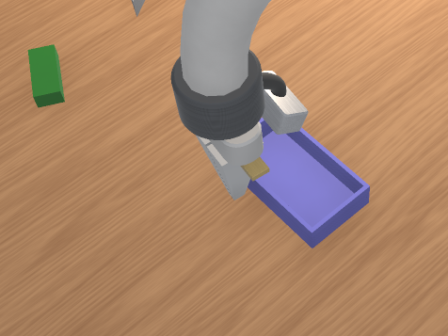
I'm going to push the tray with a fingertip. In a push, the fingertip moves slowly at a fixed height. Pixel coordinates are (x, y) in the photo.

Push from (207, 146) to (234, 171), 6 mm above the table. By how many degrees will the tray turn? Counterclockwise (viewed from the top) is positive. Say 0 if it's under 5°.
9
